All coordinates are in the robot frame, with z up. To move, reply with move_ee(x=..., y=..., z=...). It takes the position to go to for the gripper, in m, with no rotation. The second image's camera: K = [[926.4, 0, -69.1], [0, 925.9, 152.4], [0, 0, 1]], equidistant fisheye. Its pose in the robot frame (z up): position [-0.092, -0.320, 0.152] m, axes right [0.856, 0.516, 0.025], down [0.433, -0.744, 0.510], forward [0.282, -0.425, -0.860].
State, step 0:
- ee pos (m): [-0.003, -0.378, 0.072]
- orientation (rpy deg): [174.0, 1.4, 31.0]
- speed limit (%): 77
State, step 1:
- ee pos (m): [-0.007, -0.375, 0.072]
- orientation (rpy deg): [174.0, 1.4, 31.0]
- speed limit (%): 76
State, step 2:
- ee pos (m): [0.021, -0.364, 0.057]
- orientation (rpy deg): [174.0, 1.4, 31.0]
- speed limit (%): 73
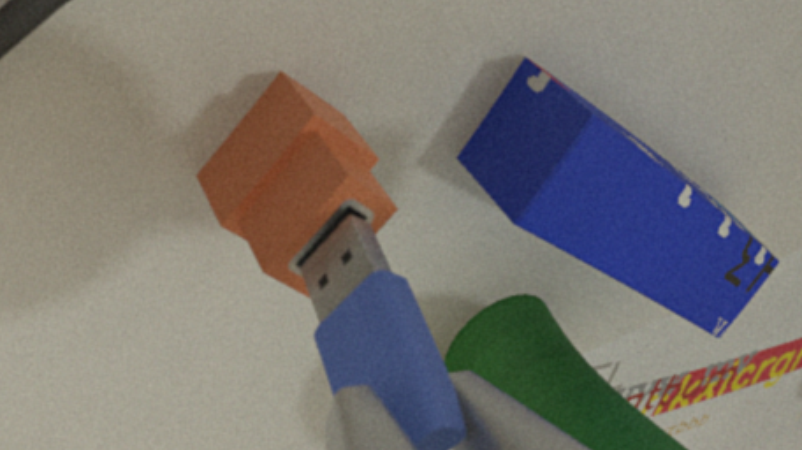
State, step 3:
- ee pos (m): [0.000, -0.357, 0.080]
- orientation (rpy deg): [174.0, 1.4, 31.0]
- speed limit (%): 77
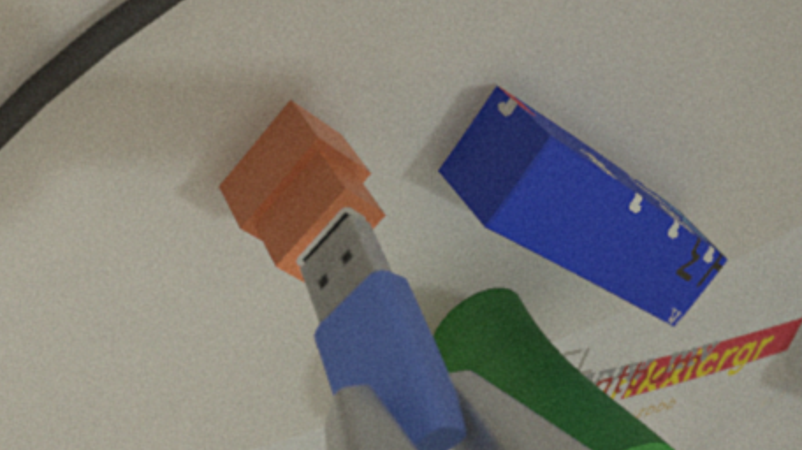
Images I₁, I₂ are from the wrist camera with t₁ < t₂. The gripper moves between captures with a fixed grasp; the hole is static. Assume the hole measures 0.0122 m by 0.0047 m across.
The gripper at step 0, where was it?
[-0.003, -0.378, 0.072]

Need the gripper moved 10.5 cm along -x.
move_ee(x=-0.105, y=-0.357, z=0.080)
